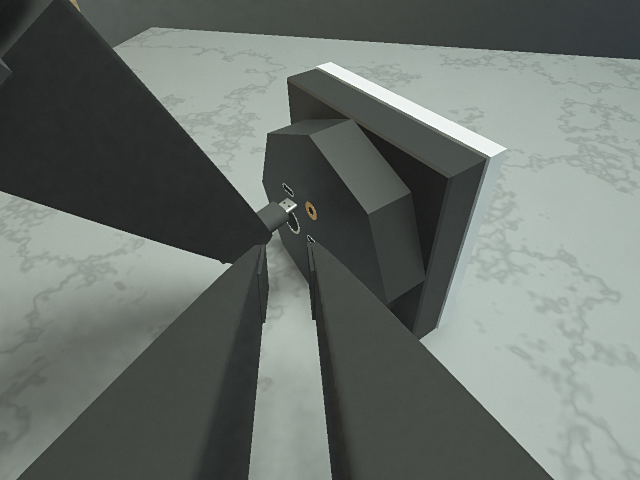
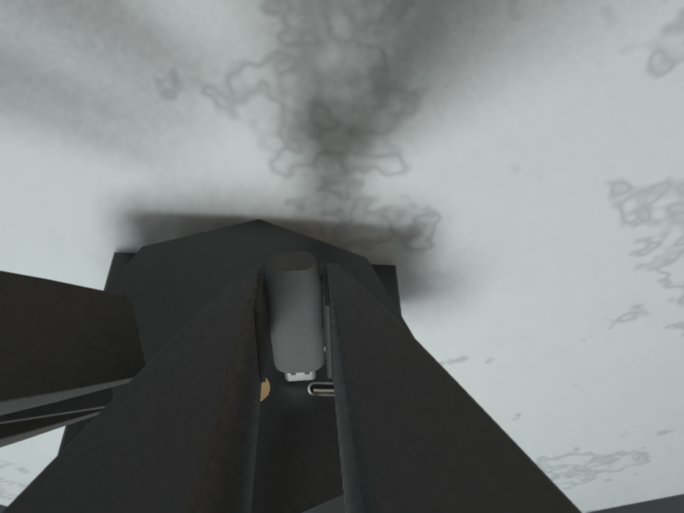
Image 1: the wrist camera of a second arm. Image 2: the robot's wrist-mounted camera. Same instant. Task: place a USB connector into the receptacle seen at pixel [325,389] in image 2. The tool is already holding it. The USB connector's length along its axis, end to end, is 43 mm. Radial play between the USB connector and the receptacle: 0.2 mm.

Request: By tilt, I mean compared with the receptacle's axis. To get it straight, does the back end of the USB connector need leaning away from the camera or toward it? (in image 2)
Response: Toward the camera
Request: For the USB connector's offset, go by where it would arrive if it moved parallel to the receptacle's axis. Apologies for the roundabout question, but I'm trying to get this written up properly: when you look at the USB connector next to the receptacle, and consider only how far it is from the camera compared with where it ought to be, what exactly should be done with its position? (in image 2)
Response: Move it closer to the camera
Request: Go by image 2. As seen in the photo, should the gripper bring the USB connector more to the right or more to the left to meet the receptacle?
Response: It should bring it more to the right.
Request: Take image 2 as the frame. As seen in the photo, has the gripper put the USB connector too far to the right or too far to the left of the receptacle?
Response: It has put it too far to the left.
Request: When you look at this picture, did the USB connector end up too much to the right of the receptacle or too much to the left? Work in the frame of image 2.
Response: left
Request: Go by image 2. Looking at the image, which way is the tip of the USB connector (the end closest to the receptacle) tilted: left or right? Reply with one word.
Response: right
